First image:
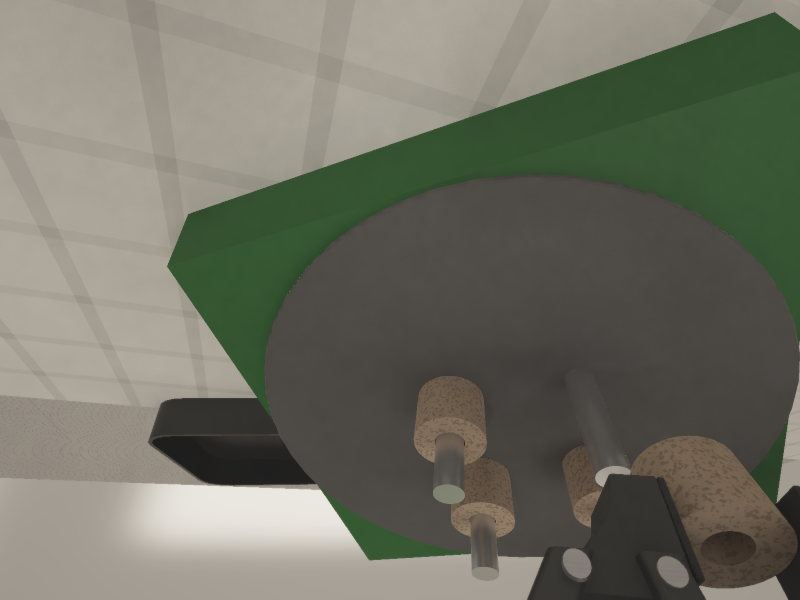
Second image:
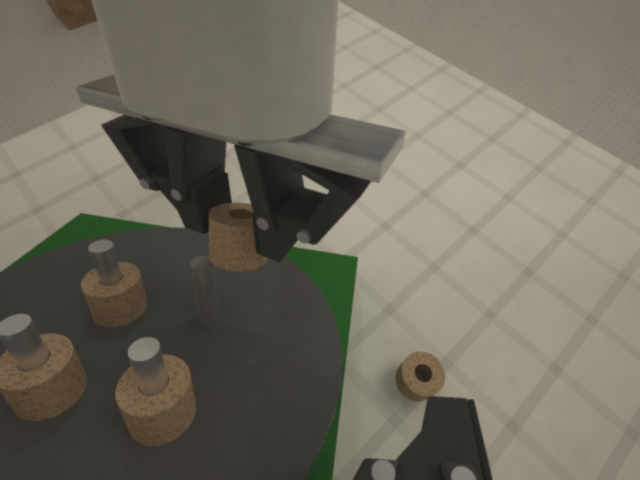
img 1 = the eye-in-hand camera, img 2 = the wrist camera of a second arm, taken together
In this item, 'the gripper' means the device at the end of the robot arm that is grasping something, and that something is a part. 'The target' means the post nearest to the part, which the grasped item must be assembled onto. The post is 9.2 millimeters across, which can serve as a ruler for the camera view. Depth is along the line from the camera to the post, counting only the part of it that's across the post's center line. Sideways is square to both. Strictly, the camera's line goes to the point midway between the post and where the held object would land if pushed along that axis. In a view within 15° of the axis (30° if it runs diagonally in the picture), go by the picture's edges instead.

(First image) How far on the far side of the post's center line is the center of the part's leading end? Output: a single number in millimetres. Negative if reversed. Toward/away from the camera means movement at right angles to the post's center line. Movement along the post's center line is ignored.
-0.8

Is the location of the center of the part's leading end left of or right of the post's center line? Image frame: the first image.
Right

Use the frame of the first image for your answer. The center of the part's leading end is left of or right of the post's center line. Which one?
Right

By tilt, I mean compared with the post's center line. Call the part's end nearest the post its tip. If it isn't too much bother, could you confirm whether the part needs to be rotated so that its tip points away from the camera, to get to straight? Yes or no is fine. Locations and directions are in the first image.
No

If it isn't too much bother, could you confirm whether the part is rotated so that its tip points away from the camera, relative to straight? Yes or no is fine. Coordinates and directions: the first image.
Yes
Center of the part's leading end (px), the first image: (682, 474)
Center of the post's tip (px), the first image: (614, 477)
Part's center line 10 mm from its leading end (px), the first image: (704, 510)
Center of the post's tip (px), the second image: (202, 262)
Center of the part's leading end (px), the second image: (239, 256)
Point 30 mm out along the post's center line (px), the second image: (193, 198)
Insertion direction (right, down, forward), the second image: [-0.08, 0.82, 0.57]
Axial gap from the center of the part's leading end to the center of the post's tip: 3.4 mm
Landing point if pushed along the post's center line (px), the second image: (239, 263)
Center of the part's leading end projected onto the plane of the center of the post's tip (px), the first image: (676, 462)

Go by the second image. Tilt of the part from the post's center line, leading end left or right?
Left
